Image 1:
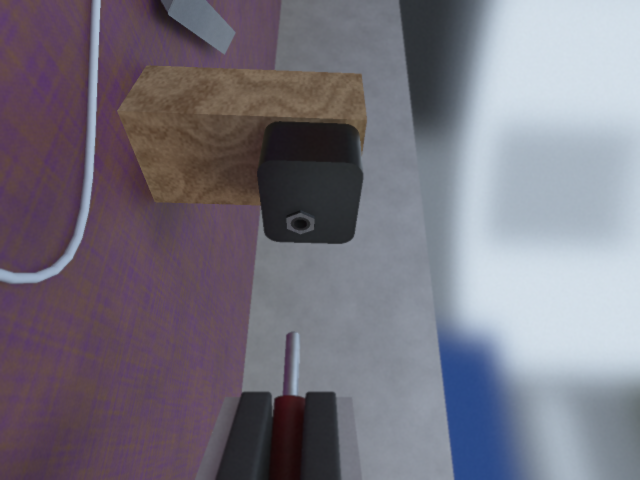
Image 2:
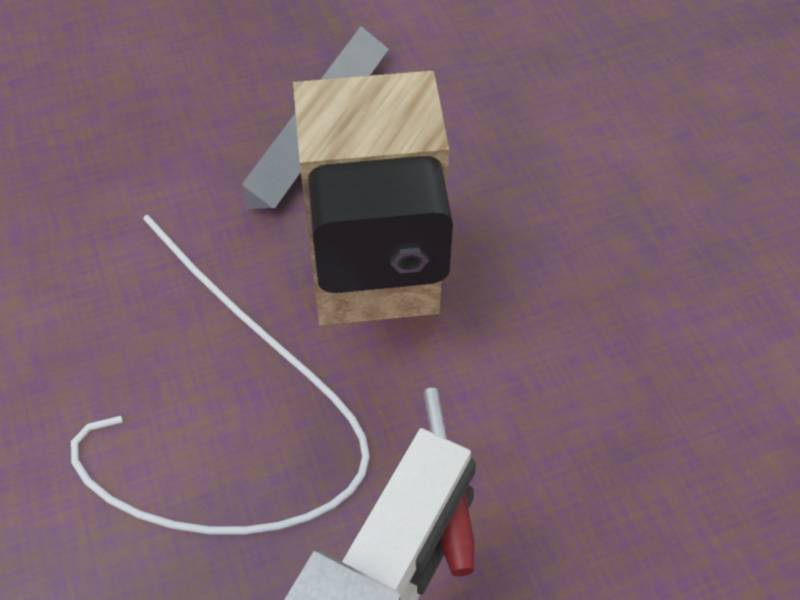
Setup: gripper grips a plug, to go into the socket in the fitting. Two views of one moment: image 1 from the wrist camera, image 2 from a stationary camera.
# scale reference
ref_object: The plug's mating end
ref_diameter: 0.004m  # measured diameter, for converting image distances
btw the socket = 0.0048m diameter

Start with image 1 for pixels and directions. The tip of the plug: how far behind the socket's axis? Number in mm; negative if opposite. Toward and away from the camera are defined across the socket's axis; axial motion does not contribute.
0.3

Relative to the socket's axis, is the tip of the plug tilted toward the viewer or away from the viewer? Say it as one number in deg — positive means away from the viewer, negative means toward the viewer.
-1
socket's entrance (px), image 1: [300, 223]
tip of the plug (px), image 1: [293, 333]
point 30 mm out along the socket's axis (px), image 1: [296, 297]
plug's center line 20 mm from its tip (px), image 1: [289, 408]
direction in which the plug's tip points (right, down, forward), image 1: [0.00, -0.78, 0.63]
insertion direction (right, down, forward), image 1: [0.01, -0.77, 0.64]
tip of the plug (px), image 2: [430, 389]
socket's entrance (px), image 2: [409, 262]
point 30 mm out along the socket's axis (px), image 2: [423, 351]
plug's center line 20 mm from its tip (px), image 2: [442, 458]
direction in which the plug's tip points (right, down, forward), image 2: [-0.14, -0.81, 0.57]
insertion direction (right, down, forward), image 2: [-0.12, -0.82, 0.56]
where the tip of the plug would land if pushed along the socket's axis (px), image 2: [410, 262]
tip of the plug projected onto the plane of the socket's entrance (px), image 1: [299, 224]
